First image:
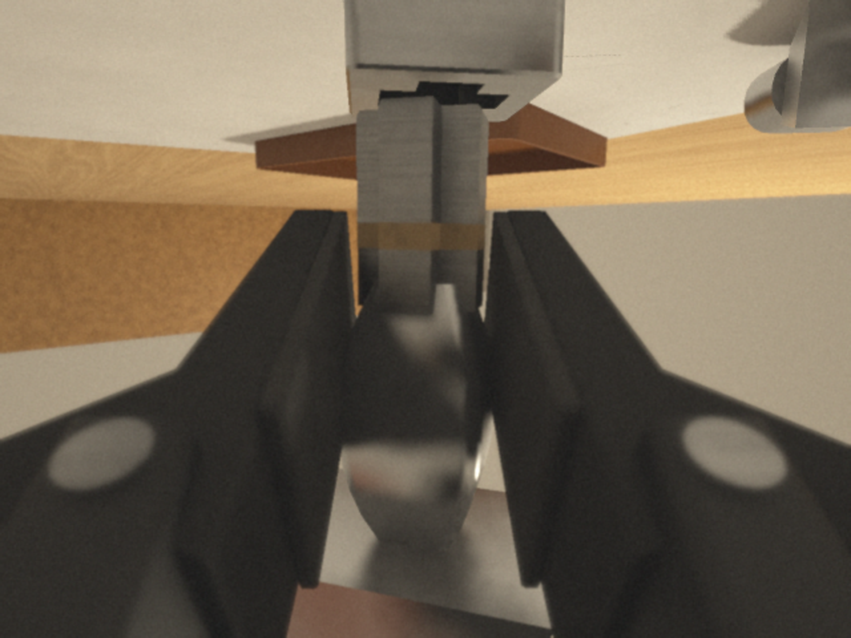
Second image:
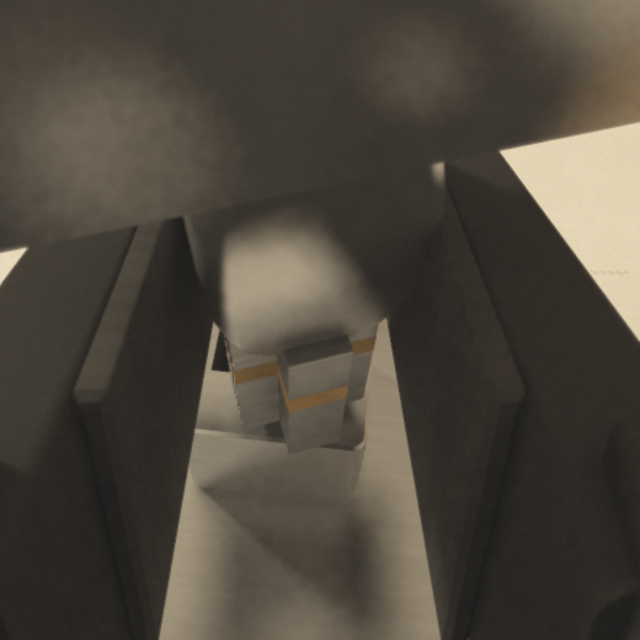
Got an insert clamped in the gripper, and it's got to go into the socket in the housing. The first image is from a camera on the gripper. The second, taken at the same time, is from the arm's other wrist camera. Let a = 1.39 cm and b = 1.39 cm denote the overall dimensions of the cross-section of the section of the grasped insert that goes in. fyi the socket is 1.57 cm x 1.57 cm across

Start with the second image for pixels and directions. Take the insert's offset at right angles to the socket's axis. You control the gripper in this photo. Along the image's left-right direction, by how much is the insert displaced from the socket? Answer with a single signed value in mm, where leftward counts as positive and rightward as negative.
-2.0 mm
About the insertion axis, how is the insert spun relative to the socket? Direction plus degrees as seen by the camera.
CCW 22.2°
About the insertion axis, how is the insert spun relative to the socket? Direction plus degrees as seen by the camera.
CCW 22.2°
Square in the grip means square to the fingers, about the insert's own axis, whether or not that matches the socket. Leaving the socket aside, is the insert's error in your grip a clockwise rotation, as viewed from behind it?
No
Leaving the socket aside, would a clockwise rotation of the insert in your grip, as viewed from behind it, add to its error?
No
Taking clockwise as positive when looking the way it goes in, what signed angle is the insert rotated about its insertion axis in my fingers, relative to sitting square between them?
-15.5°
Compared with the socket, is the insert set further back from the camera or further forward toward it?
Further forward
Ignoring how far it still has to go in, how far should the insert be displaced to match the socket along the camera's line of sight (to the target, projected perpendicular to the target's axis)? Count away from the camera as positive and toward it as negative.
+7.2 mm
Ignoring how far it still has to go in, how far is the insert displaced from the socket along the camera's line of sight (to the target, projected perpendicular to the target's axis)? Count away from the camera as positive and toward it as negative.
-7.2 mm
